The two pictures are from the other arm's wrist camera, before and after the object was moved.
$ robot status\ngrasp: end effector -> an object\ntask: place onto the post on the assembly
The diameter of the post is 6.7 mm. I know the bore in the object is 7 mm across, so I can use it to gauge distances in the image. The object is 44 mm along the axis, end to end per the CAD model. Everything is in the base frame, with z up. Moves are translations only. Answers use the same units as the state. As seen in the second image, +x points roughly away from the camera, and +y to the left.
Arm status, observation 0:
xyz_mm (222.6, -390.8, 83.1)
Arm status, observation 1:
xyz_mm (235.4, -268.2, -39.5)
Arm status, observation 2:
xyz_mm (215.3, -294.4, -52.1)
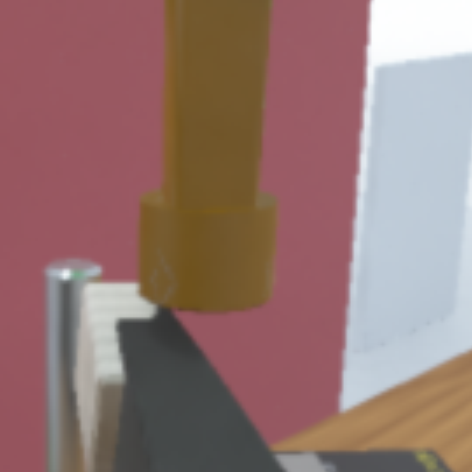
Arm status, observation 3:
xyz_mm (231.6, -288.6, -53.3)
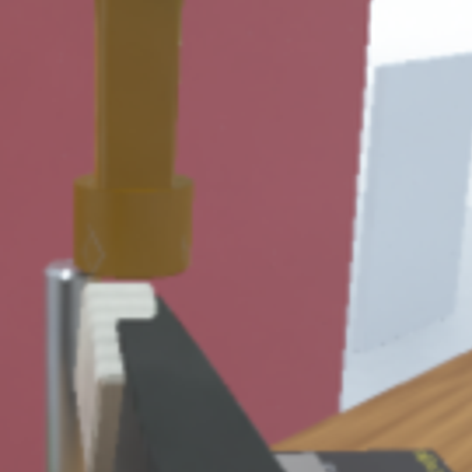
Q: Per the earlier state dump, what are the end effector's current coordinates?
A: (231.6, -288.6, -53.3)
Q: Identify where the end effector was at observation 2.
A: (215.3, -294.4, -52.1)
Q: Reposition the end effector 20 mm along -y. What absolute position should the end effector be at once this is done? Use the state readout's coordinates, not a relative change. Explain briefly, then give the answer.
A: Now at (231.6, -288.6, -53.3)
Move by (0.0, -20.0, 0.0)
x: 231.6 + 0.0 = 231.6
y: -288.6 - 20.0 = -308.6
z: -53.3 + 0.0 = -53.3
Final answer: (231.6, -308.6, -53.3)
